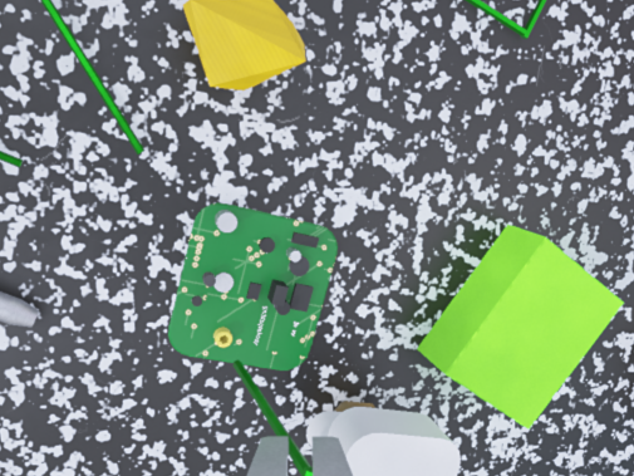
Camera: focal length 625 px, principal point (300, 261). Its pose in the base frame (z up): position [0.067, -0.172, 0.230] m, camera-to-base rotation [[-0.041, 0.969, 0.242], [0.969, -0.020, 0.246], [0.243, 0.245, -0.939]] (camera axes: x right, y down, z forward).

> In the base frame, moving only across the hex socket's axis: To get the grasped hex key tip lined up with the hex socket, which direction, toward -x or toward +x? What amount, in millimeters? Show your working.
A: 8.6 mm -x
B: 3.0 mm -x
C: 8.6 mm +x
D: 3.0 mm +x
Move to the right ≈ -1.4 mm, along [-0.33, 0.94, 0.00]
Move away from the viewer ≈ 2.7 mm, along [0.94, 0.33, 0.00]
x: -1.4 × -0.33 + 2.7 × 0.94 = 3.0 mm
Final answer: D
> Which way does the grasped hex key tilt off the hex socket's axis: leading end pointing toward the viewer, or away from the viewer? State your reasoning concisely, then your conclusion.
If it were straight, the grasped hex key would be seen about 25° from end-on
It's seen about 29° from end-on
Its rear end leans 29 - 25 = 4° away from the viewer, so its leading end points toward the viewer
Final answer: toward
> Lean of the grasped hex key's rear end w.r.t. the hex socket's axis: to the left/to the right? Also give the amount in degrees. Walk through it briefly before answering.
Leading end at (237, 363)
50 mm back along its center line: (287, 441)
If it were straight, that would be at (265, 440)
The difference has a component of 19.9 px to the right
At about 3.87 px/mm, that's 19.9 / 3.87 = 5.1 mm
Its rear end leans asin(5.1 / 50) = 6° that way, so its leading end points to the left
Final answer: right, 6°
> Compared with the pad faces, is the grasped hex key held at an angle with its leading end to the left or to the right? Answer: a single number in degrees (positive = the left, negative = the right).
21
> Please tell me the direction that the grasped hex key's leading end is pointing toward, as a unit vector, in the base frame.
[-0.02, -0.12, -0.99]
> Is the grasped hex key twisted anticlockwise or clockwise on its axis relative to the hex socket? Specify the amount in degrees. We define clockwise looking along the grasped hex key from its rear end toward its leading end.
Unclear from this view: somewhere between 10° clockwise and 29° anticlockwise. I'd look again from closer, or from another side.
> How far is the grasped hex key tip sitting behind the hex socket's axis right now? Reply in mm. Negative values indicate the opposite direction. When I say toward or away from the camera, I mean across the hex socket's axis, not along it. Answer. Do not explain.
-2.7
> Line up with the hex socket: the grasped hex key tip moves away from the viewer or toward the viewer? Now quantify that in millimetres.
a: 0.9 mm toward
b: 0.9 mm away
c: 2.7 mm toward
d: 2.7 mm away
d
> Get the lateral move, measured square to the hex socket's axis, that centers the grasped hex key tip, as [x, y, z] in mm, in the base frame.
[3.0, -0.5, 0.0]
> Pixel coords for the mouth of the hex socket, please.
(223, 339)
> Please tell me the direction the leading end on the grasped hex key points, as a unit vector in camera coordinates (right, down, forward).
[-0.35, -0.26, 0.90]
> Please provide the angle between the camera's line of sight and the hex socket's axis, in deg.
23°
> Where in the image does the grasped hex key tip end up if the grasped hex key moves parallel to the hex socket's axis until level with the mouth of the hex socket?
(225, 332)
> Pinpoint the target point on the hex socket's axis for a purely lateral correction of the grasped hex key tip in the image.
(235, 372)
